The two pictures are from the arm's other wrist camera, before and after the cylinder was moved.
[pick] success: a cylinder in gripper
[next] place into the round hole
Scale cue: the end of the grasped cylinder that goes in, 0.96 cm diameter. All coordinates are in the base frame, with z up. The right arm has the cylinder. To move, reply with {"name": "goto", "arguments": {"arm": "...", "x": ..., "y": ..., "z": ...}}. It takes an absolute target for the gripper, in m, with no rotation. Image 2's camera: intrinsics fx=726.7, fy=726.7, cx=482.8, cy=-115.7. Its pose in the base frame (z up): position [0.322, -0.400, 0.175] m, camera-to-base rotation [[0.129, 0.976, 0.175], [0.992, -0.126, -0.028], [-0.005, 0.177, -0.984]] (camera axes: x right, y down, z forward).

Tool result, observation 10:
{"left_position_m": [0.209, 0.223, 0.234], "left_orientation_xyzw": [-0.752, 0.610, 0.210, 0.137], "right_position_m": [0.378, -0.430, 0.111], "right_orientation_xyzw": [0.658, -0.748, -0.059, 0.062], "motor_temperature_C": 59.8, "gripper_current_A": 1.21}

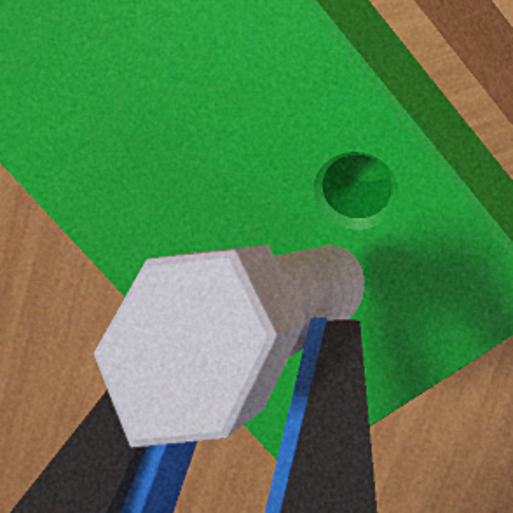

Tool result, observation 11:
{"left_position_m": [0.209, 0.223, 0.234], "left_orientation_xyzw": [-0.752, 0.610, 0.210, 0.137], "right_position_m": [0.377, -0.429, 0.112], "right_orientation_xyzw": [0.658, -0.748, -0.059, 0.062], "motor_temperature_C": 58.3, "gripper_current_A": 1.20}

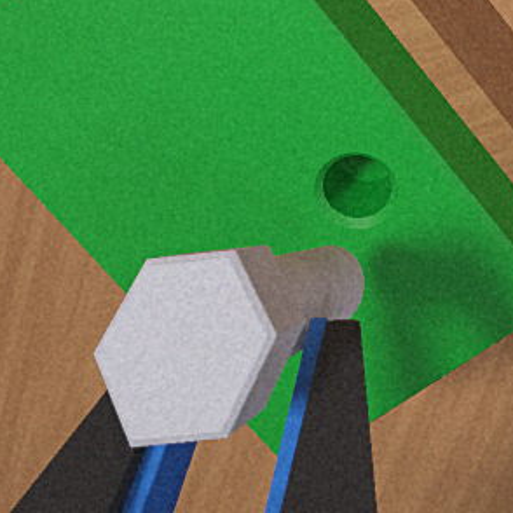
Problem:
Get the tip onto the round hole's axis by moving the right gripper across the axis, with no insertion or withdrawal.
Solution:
{"name": "goto", "arguments": {"arm": "right", "x": 0.375, "y": -0.428, "z": 0.112}}

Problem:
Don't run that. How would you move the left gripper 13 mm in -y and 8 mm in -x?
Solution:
{"name": "goto", "arguments": {"arm": "left", "x": 0.201, "y": 0.210, "z": 0.234}}
